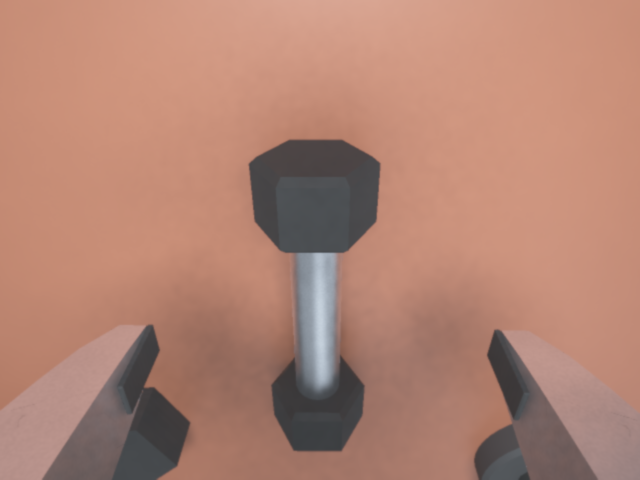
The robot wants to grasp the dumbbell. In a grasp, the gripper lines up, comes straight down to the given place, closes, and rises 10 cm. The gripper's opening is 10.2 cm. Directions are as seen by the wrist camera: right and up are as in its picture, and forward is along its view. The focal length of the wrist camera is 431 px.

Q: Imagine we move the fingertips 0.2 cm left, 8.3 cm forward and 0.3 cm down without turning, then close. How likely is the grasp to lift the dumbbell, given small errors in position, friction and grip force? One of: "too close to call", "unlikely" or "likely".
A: likely

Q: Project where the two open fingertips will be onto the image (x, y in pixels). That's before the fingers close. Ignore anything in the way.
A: [215, 305] and [419, 308]
